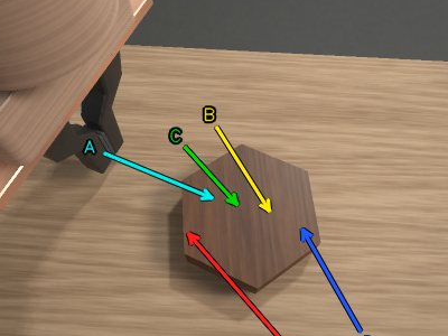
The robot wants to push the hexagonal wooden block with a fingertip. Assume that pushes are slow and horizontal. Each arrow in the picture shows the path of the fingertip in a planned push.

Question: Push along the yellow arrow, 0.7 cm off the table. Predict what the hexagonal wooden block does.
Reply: It slides, and turns clockwise by about 20° (seen from above).
